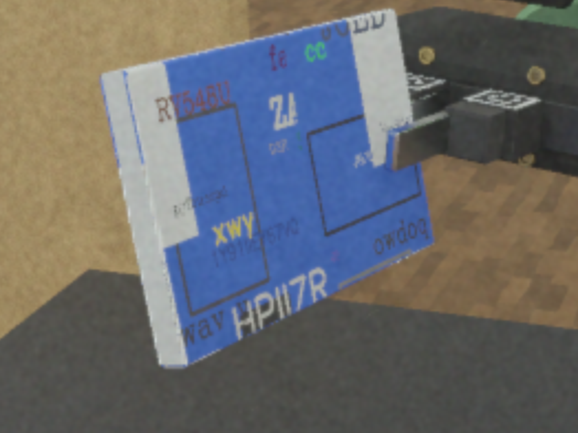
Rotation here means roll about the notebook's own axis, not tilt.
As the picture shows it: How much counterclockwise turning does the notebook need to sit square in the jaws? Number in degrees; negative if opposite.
-17
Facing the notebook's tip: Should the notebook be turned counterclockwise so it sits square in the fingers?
no
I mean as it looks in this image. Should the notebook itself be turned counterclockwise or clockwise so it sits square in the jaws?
clockwise
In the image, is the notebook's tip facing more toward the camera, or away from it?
toward
